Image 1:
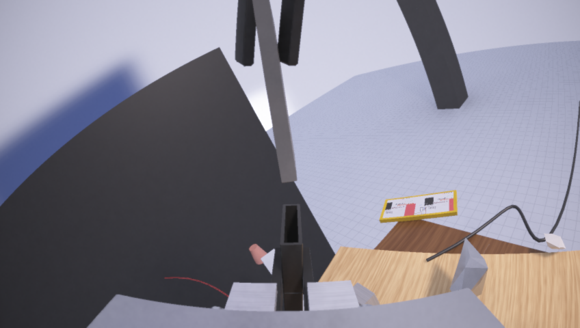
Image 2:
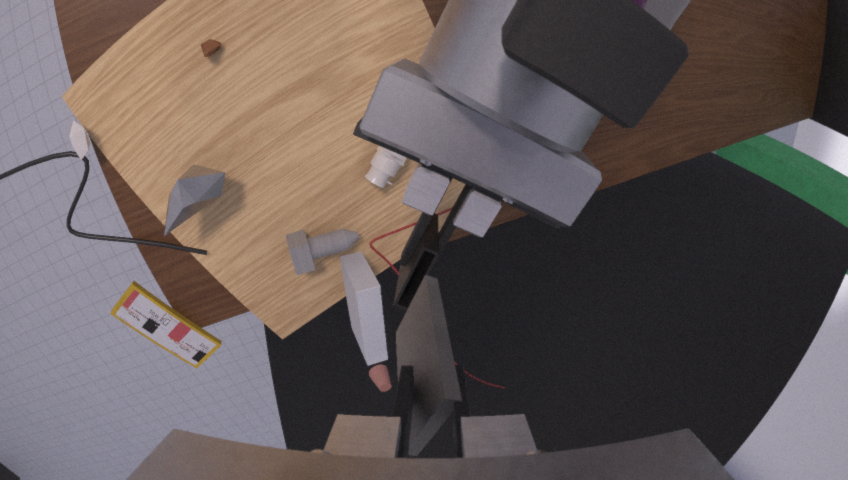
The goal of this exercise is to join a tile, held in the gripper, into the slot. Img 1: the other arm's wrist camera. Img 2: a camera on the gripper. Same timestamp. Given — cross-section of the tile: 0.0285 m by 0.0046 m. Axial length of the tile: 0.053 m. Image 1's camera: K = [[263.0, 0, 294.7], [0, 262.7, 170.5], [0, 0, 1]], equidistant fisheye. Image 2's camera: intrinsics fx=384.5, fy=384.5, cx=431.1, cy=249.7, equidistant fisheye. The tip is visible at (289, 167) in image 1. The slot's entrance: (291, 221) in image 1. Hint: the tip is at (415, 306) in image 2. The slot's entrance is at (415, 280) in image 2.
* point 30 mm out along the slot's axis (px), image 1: (289, 144)
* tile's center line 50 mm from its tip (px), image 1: (266, 21)
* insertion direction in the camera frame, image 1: [0.02, 0.95, 0.31]
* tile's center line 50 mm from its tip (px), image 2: (428, 420)
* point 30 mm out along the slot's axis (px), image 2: (411, 324)
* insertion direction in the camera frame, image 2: [0.01, -0.44, 0.90]
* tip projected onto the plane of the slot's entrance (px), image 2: (417, 276)
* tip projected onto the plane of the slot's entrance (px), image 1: (291, 224)

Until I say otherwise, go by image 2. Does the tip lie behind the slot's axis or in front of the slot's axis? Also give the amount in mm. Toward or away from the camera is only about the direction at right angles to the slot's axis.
in front, 2.2 mm

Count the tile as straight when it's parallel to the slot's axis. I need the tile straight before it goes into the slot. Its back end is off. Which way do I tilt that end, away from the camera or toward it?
Toward the camera.

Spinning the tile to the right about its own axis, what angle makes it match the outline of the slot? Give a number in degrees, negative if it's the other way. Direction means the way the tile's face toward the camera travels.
1

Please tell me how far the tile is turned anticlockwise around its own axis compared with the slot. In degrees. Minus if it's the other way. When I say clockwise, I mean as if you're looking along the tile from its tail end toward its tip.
1

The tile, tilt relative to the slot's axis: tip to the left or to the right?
left

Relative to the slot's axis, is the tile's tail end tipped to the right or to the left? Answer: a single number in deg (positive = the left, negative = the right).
-7

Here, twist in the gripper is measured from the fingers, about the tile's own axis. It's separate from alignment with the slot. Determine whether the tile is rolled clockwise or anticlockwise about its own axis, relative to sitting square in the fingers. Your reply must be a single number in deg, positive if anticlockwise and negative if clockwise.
-25
